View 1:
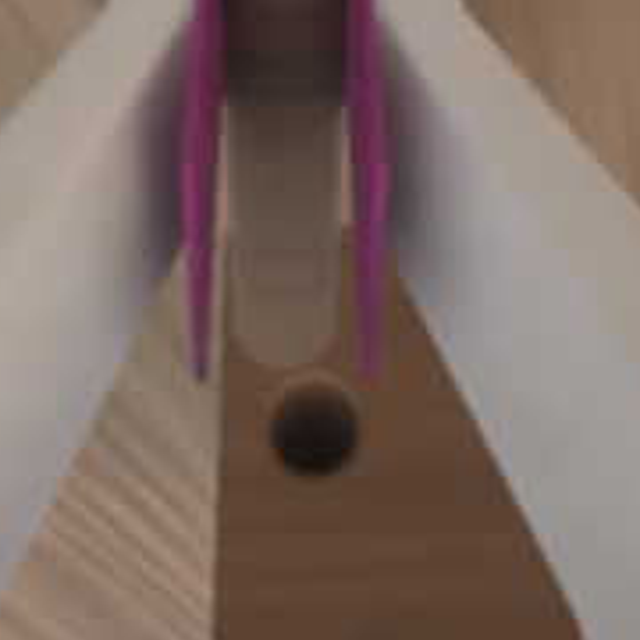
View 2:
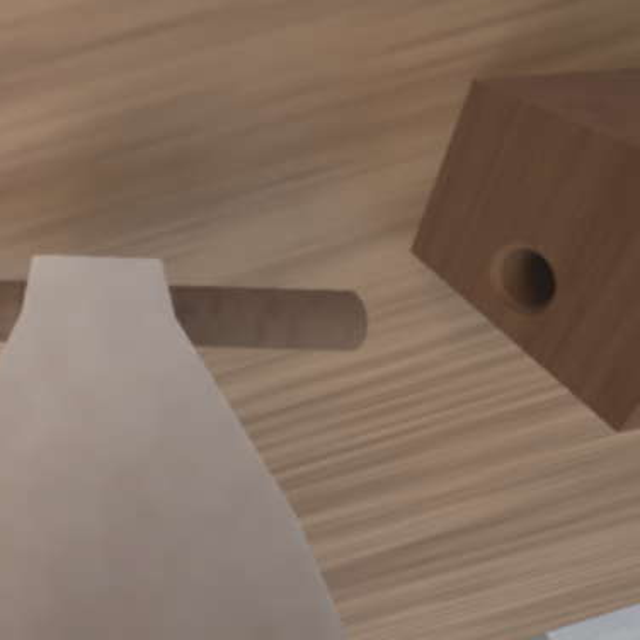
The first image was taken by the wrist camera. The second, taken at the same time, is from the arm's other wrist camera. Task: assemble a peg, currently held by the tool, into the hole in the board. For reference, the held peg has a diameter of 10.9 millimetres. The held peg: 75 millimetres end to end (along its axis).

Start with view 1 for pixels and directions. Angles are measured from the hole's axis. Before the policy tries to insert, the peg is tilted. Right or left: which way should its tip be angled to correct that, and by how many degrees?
Right, 4 degrees

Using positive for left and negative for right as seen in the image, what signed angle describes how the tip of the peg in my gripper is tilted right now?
4°

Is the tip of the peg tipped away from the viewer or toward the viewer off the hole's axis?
toward

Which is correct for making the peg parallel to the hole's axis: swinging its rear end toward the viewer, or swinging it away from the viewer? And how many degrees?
10° toward

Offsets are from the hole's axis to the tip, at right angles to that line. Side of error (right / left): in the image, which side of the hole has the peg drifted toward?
Left

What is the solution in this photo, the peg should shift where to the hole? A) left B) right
B

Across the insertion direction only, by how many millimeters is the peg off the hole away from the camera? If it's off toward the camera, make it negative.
-3 mm

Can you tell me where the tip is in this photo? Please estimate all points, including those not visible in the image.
[284, 324]

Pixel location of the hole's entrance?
[313, 423]

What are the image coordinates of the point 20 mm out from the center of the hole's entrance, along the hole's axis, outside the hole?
[308, 359]

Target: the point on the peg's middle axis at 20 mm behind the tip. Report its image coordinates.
[284, 199]

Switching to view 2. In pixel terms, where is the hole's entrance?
[521, 278]

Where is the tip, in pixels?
[353, 320]

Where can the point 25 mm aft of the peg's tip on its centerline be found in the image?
[215, 316]

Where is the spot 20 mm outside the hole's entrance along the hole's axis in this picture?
[426, 291]

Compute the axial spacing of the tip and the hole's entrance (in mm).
36

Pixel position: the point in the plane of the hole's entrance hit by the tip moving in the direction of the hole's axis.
[529, 296]

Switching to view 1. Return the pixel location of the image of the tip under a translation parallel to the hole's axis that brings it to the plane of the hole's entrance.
[298, 448]

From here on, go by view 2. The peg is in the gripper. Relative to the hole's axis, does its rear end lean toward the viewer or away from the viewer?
away

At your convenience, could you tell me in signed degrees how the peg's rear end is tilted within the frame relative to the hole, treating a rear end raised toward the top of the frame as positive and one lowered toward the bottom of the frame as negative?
+9°

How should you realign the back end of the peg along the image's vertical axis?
Tilt it down
